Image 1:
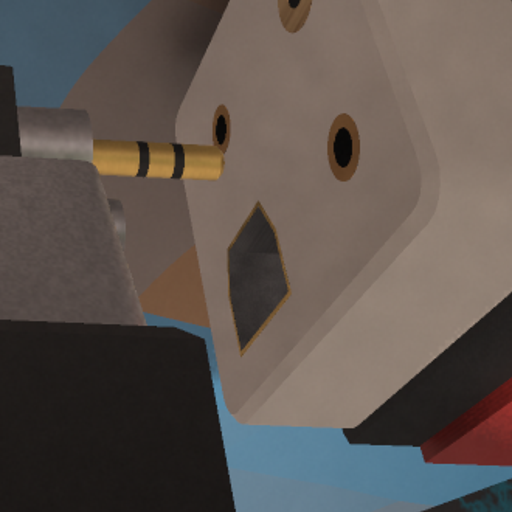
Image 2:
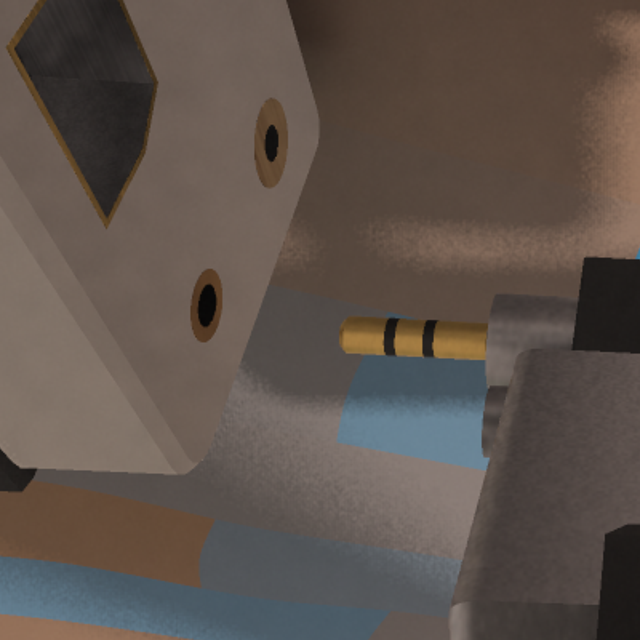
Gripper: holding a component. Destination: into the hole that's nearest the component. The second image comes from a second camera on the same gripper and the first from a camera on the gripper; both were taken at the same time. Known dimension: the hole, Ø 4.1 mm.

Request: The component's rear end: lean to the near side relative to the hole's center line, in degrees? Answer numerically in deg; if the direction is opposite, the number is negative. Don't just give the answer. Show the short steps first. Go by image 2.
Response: Tip at [342, 334]
10 mm back along its center line: [451, 339]
If it were straight, that would be at [451, 339]
The difference has a component of 0.0 px to the far side
At about 2.01 px/mm, that's 0.0 / 2.01 = 0.0 mm
Its rear end leans asin(0.0 / 10) = 0° that way
Final answer: 0
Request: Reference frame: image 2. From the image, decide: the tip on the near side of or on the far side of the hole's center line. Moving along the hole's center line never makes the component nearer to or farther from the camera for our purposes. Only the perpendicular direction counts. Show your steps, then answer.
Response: Image 2: tip at [342, 334], hole at [206, 305]
Image 1: tip at [220, 163], hole at [343, 147]
Let g be the gap along the axis, d the offset away from image 2's camera, and s the offset downward in image 2
s ≈ 2.0 mm
In image 2 it looks 11.7 mm out along the axis: 0.93 g + 0.38 d = 11.7
In image 1 it looks 2.2 mm across the axis (down is positive): -0.94 d + 0.35 s = 2.2
Solving: g = 13.2 mm, d = -1.6 mm
Final answer: near side
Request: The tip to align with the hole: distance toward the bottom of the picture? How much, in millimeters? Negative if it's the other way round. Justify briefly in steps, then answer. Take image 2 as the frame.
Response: Tip at [342, 334], hole at [206, 305]
Gap along the axis ≈ 13.3 mm
Pushed straight in, it lands at [197, 326]
Its miss has a component of 21.5 px toward the bottom of the picture
Scale that way ≈ 10.76 px/mm
Offset = 21.5 / 10.76 = 2.0 mm
Final answer: -2.0
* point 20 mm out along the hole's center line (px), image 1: [151, 137]
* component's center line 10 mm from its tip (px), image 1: [121, 158]
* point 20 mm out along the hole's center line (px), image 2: [421, 317]
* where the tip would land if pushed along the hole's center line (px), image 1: [349, 170]
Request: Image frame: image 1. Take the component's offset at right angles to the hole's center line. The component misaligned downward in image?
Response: Yes
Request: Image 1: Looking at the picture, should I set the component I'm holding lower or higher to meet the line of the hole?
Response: higher
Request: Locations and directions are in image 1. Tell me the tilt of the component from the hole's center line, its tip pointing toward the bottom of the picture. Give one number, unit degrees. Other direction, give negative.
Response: 0
